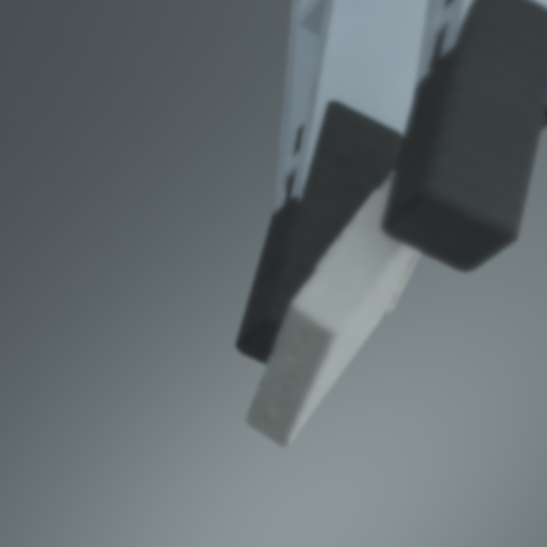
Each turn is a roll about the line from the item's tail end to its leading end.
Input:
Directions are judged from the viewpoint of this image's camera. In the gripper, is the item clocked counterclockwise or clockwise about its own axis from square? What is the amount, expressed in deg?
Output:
counterclockwise, 16 degrees
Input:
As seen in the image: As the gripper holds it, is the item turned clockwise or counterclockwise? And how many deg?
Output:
counterclockwise, 16 degrees
